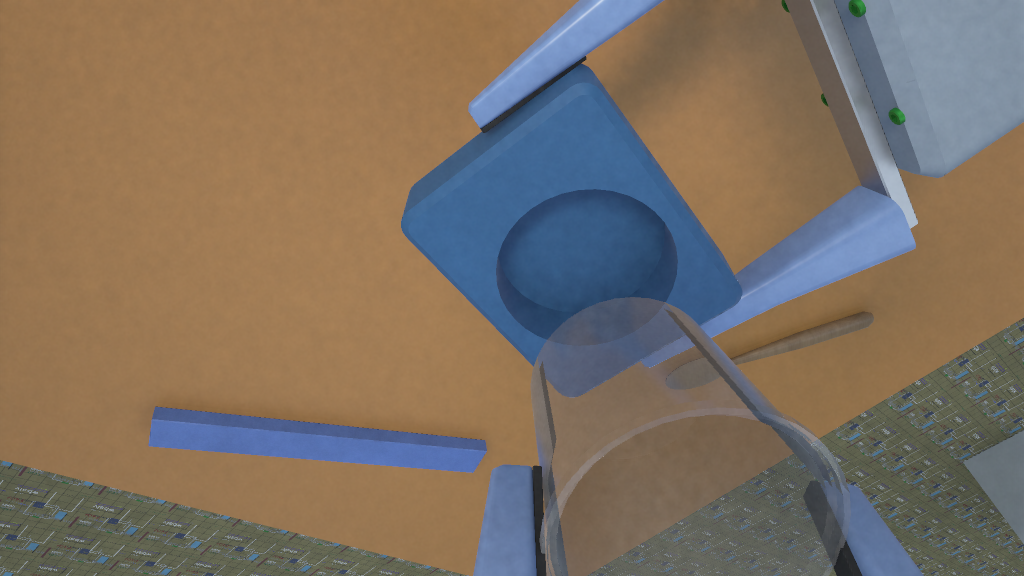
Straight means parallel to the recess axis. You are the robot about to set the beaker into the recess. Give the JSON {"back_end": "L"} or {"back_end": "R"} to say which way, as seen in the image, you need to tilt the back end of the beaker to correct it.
{"back_end": "L"}
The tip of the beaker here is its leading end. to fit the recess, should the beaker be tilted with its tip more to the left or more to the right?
right
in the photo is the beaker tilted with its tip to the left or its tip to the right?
left
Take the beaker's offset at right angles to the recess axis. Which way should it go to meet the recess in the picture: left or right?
Left
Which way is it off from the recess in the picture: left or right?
Right
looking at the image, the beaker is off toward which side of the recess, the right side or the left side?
the right side
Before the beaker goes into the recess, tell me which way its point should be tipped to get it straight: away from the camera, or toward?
Toward
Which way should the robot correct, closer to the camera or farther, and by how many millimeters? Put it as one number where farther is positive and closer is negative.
+7.8 mm
